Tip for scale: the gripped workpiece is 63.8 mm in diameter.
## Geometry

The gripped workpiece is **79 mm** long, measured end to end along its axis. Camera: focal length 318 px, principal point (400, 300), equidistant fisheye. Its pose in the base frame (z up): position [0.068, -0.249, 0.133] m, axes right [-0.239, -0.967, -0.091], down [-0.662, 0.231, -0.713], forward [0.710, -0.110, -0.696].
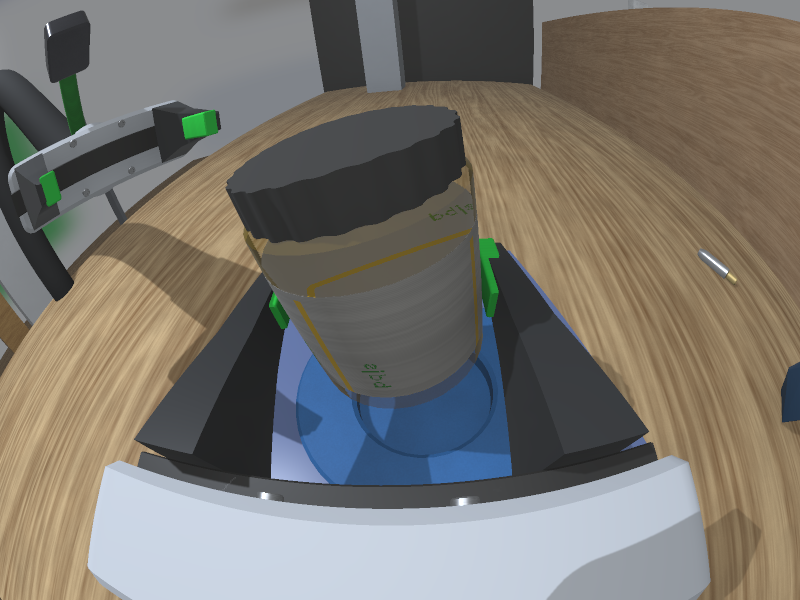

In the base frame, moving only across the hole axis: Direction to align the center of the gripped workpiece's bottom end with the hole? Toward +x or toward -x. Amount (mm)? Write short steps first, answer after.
Move to the right ≈ 7.6 mm, along [-0.18, -0.98, 0.00]
Move away from the viewer ≈ -4.6 mm, along [0.98, -0.18, 0.00]
x: 7.6 × -0.18 + -4.6 × 0.98 = -5.9 mm
=> -x, 5.9 mm

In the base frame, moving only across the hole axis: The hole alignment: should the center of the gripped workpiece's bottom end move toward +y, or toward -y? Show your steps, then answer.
Move to the right ≈ 7.6 mm, along [-0.18, -0.98, 0.00]
Move away from the viewer ≈ -4.6 mm, along [0.98, -0.18, 0.00]
y: 7.6 × -0.98 + -4.6 × -0.18 = -6.6 mm
=> -y

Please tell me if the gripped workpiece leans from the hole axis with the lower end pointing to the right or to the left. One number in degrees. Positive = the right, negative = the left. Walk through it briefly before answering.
Lower end at (401, 338)
50 mm back along its center line: (366, 230)
If it were straight, that would be at (385, 228)
The difference has a component of 19.3 px to the left
At about 3.44 px/mm, that's 19.3 / 3.44 = 5.6 mm
Its back end leans asin(5.6 / 50) = 6° that way, so its lower end points to the right
=> 6

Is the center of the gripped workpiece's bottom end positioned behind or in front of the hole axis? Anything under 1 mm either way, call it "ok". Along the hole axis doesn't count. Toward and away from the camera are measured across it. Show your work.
Lower end at (401, 338), hole at (424, 387)
Gap along the axis ≈ 32.8 mm
Pushed straight in, it lands at (407, 380)
Its miss has a component of 8.4 px away from the viewer
Scale that way ≈ 1.81 px/mm
Offset = 8.4 / 1.81 = 4.6 mm
=> Behind

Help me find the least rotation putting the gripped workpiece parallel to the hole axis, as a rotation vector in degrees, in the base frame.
[6, -2, 0]

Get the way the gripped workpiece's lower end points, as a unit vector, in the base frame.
[-0.04, -0.11, -0.99]

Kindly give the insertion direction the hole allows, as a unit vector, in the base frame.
[0.00, 0.00, -1.00]

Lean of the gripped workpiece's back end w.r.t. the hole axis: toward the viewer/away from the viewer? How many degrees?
Away, 1 deg

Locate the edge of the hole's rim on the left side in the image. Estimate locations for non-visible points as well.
(355, 393)

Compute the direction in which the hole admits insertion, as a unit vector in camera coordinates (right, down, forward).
[0.09, 0.71, 0.70]

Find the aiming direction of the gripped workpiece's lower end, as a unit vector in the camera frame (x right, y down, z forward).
[0.20, 0.71, 0.68]

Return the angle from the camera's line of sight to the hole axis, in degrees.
30 deg

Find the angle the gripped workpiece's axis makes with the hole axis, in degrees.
7 deg
